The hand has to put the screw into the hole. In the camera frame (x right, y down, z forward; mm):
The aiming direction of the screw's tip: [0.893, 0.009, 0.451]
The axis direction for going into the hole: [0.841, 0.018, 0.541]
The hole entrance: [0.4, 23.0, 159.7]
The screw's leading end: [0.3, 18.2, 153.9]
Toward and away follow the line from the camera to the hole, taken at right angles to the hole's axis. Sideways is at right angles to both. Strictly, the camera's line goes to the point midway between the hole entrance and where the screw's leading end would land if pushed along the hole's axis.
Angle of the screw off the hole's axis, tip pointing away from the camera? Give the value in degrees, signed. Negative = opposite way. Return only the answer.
-6
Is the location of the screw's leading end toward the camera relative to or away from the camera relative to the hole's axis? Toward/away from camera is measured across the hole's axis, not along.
toward
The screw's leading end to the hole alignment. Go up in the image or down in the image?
down
